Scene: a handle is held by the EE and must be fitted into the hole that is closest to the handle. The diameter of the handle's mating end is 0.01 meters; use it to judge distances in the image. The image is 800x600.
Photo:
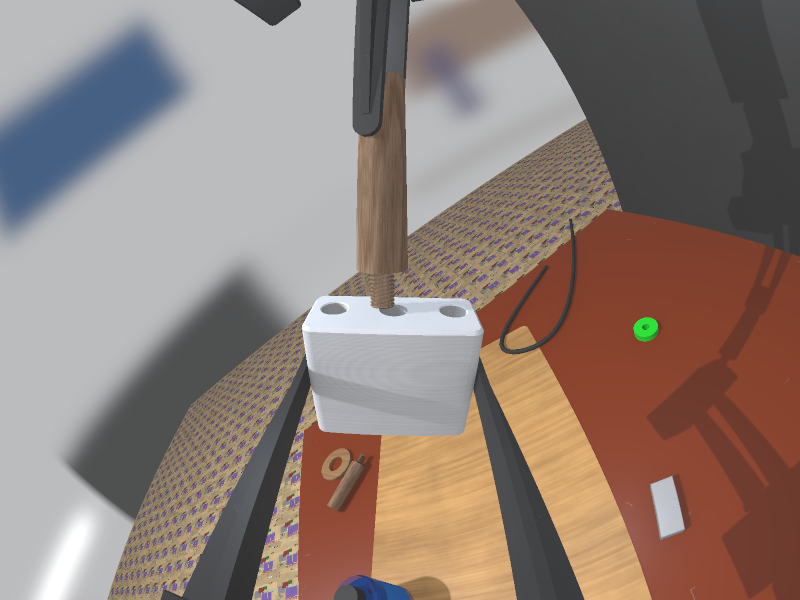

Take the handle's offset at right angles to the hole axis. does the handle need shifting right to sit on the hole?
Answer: yes
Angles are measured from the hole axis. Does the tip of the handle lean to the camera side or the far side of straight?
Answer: It leans to the camera side, by 9°.
